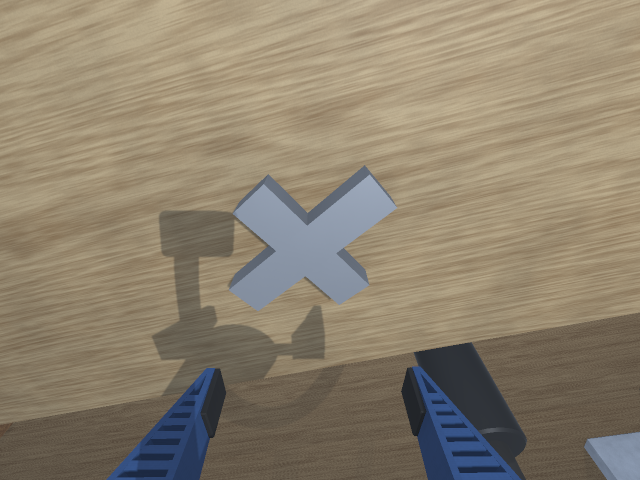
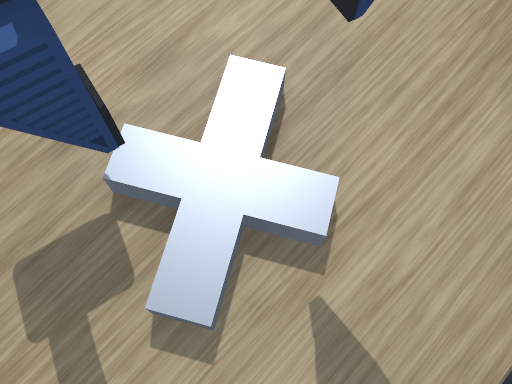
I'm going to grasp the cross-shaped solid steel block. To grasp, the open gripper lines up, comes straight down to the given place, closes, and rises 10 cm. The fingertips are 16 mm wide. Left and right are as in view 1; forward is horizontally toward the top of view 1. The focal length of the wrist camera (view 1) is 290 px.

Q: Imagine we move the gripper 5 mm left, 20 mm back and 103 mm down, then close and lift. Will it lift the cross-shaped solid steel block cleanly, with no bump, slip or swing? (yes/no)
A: no

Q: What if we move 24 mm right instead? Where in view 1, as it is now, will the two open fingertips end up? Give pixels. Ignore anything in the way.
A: (281, 379) and (460, 378)

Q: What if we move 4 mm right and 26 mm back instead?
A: (240, 414) and (403, 413)

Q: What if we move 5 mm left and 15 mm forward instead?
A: (205, 357) and (397, 356)
